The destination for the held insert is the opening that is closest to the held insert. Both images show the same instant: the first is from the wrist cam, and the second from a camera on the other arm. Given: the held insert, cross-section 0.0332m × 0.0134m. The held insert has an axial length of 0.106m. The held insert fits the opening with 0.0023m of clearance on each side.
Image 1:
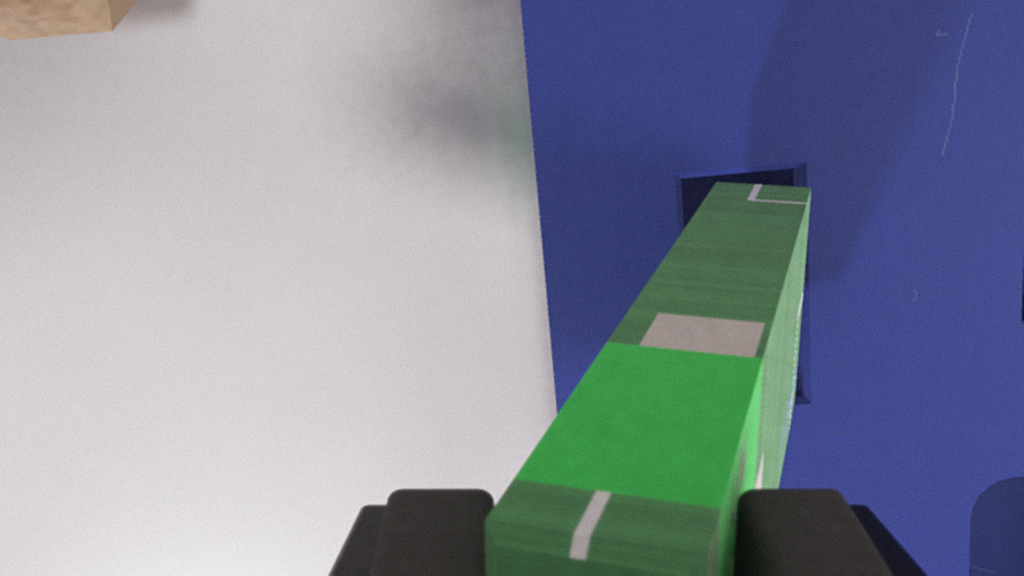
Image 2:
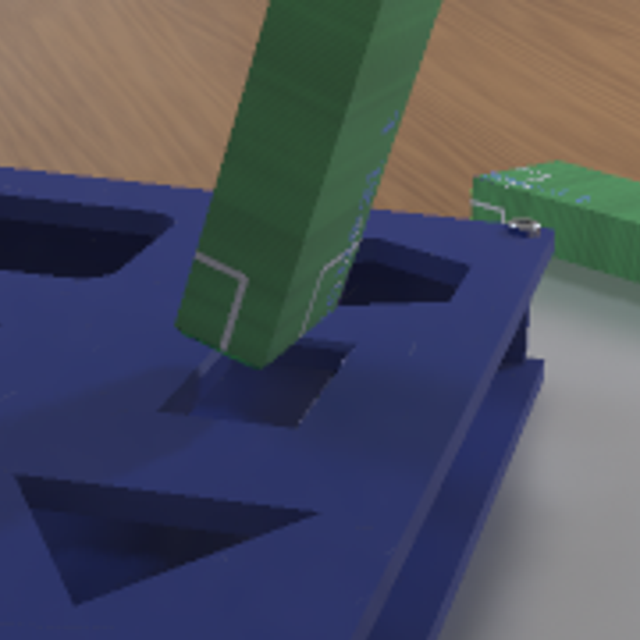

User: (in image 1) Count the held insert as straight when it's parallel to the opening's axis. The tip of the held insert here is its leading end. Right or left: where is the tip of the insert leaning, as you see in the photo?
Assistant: right
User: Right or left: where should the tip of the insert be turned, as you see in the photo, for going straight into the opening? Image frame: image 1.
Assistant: left
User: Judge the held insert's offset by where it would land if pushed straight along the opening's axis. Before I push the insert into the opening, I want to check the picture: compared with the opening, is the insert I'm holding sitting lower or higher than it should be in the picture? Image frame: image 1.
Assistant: higher
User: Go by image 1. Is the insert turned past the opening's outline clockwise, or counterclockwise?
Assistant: clockwise
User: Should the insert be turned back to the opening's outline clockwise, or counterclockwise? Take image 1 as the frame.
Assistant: counterclockwise
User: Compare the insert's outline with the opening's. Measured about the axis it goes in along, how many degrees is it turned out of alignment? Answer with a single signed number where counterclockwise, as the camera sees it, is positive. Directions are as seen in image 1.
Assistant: -5 degrees
